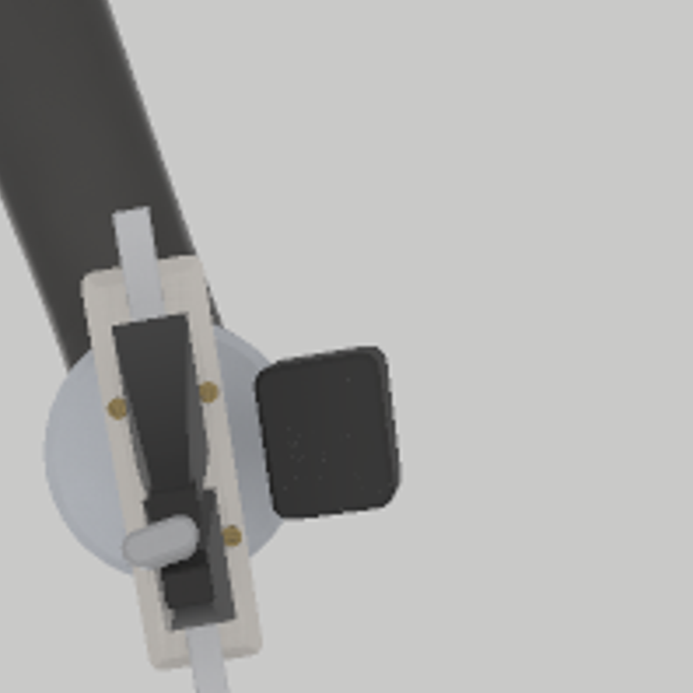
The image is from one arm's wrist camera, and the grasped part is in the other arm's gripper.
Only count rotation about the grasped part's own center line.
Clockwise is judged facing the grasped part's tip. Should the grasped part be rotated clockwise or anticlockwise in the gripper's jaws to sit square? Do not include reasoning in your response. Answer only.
clockwise
